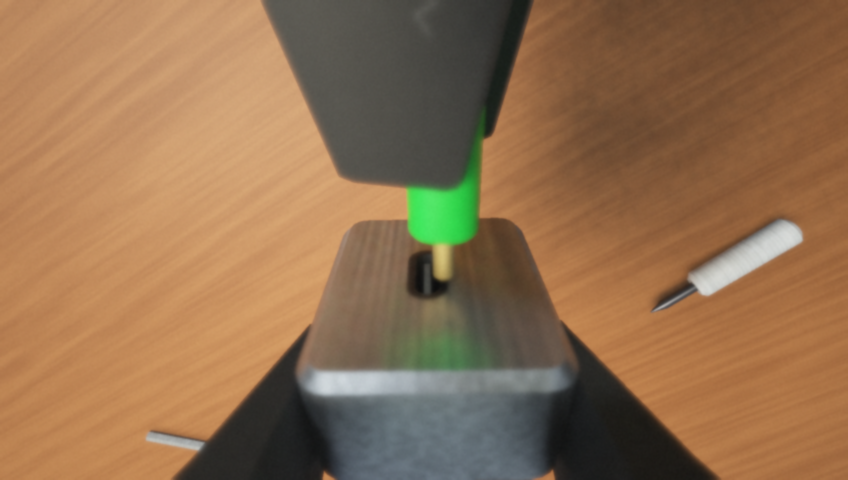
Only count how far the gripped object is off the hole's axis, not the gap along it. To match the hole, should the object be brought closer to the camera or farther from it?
Closer
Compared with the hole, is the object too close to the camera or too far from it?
Too far
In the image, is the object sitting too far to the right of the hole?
Yes
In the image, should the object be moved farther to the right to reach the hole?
No
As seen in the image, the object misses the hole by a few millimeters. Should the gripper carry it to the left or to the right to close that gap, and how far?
To the left, 2.2 mm
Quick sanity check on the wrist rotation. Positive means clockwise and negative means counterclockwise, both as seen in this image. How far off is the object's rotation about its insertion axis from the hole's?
2.4°
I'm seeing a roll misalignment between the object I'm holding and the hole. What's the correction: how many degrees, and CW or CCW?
2.4° CCW
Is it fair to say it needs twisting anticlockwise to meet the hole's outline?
Yes
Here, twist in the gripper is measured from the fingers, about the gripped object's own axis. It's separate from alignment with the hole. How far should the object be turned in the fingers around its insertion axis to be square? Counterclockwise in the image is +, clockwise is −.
-15.3°
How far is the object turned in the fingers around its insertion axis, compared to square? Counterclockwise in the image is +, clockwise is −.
15.3°
